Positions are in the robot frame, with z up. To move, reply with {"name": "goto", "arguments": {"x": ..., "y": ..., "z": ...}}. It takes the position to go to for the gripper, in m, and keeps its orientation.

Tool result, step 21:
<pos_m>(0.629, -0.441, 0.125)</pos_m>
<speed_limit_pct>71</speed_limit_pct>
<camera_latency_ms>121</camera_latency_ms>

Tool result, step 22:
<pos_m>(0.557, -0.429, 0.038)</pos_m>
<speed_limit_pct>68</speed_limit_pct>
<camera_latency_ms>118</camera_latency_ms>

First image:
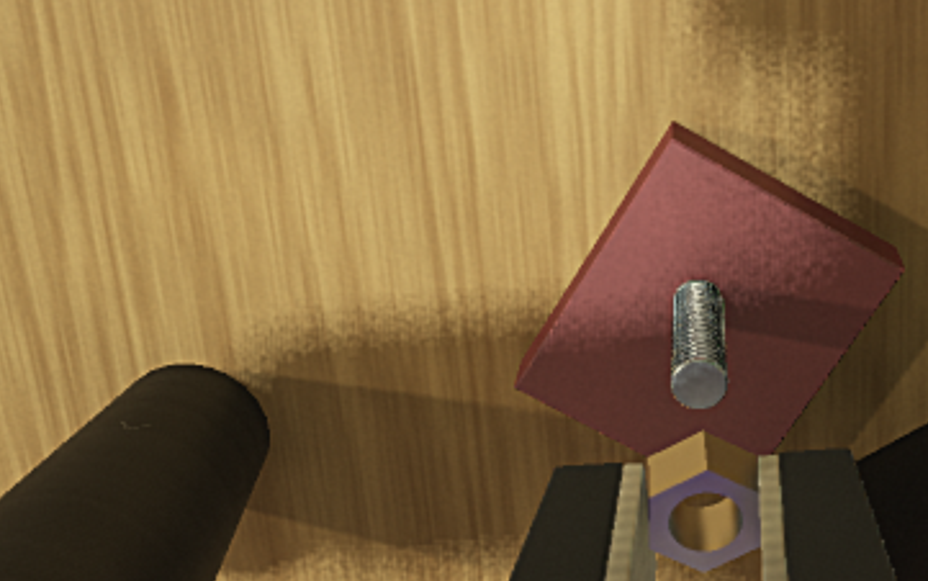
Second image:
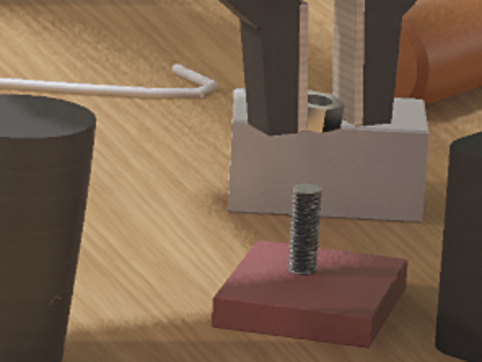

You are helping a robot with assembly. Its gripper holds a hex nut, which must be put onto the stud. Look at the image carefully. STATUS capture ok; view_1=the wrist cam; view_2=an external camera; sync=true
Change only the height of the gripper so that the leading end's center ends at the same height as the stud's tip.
{"name": "goto", "arguments": {"x": 0.557, "y": -0.429, "z": 0.025}}
